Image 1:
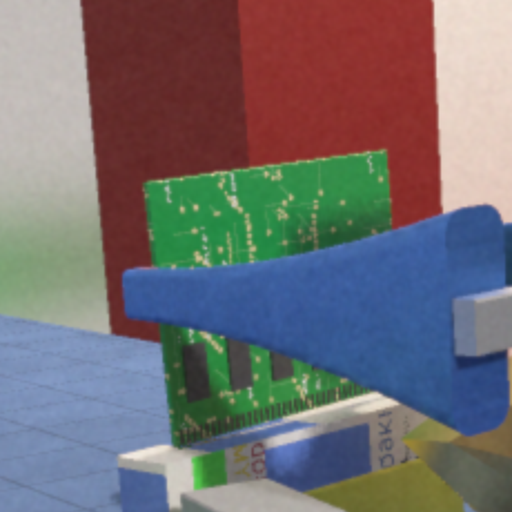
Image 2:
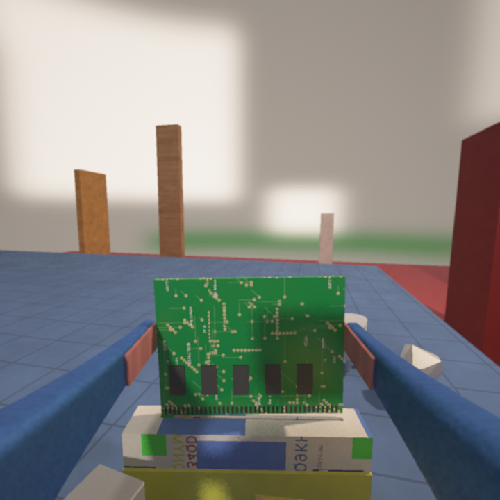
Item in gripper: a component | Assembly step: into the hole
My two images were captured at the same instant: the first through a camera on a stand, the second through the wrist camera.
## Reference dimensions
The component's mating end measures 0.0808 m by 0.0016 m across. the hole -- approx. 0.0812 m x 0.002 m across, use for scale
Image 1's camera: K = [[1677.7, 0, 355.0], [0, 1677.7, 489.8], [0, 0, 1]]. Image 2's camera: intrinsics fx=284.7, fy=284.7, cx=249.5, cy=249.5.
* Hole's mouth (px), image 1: (299, 418)
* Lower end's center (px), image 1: (295, 413)
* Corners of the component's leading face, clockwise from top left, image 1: (178, 445), (394, 384), (399, 385), (182, 446)
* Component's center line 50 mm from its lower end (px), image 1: (277, 214)
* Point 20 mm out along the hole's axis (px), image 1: (294, 340)
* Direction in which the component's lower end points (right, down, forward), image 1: [0.08, 0.97, 0.24]
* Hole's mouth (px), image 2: (251, 417)
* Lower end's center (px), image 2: (251, 413)
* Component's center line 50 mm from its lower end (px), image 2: (249, 305)
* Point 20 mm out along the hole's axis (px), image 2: (251, 375)
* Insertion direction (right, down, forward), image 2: [-0.01, 0.99, 0.13]
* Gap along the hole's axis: 1.1 mm
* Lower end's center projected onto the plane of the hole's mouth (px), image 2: (251, 415)
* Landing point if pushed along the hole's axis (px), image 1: (295, 418)

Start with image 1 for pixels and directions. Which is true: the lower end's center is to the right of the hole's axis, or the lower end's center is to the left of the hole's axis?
Left

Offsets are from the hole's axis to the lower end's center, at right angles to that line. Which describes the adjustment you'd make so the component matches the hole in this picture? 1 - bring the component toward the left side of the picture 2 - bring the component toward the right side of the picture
2

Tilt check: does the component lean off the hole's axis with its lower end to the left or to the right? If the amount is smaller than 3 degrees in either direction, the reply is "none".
none
